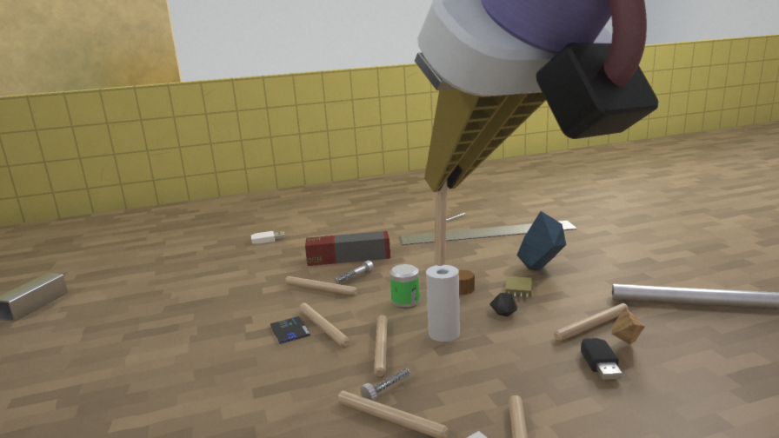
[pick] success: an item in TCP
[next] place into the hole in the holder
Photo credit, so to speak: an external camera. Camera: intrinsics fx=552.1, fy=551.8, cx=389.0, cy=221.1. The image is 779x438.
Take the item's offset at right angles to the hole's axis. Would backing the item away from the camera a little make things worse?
No
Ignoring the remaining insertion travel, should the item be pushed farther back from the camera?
Yes.
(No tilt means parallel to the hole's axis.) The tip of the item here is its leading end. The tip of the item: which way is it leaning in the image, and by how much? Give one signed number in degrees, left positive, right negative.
3°
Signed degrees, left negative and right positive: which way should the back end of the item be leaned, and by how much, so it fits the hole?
-3°
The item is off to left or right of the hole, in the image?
Left
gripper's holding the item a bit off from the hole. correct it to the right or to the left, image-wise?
to the right
